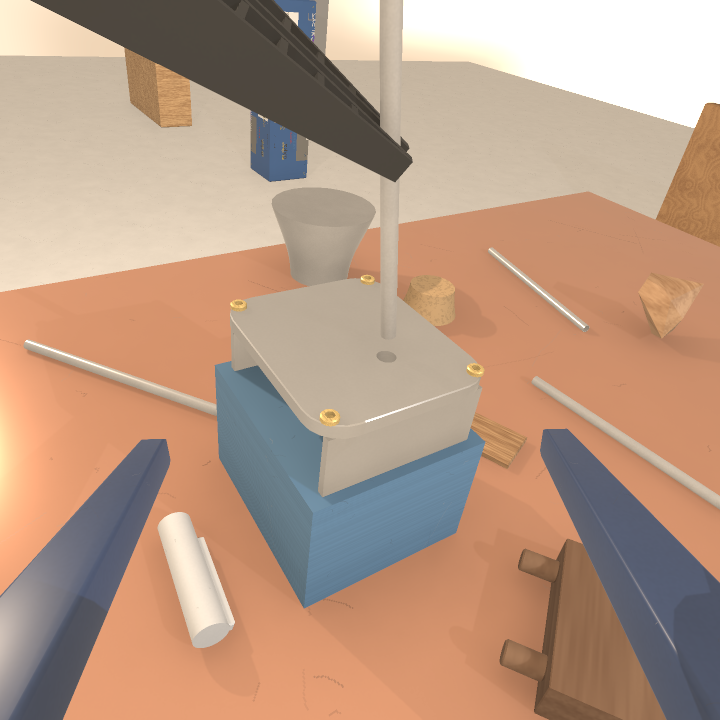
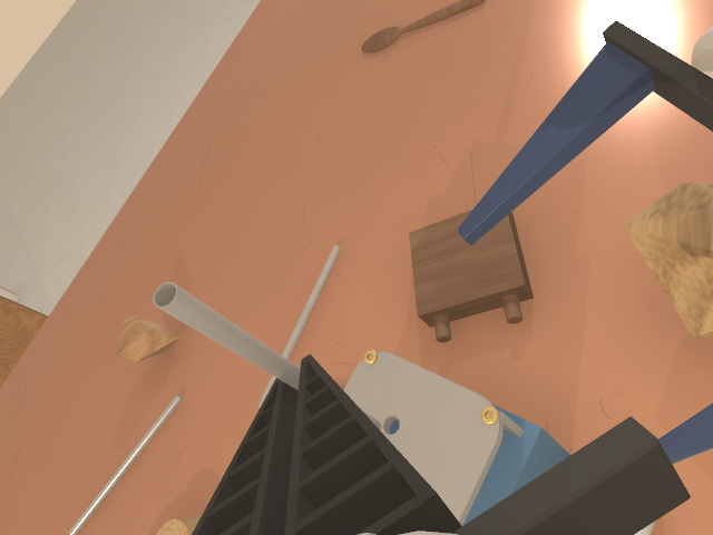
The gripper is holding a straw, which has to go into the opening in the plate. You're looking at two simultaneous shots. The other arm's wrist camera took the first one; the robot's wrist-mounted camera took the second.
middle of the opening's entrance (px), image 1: (386, 356)
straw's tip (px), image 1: (388, 334)
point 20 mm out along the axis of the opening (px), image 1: (394, 307)
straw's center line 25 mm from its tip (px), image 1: (388, 275)
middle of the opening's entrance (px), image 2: (391, 425)
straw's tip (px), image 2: (374, 427)
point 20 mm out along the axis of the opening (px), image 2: (365, 411)
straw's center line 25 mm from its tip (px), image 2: (351, 412)
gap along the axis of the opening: 6.4 mm
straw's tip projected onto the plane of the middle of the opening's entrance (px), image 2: (382, 431)
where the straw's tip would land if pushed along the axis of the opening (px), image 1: (385, 349)

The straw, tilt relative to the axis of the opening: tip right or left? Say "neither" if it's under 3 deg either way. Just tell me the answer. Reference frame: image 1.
right

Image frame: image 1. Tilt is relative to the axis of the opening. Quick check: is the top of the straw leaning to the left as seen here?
Yes.

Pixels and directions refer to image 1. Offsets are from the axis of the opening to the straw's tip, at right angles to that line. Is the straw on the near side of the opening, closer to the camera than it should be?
No

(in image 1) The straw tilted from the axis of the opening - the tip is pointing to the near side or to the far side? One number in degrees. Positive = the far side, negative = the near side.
+9

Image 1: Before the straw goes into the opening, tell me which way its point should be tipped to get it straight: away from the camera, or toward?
Toward
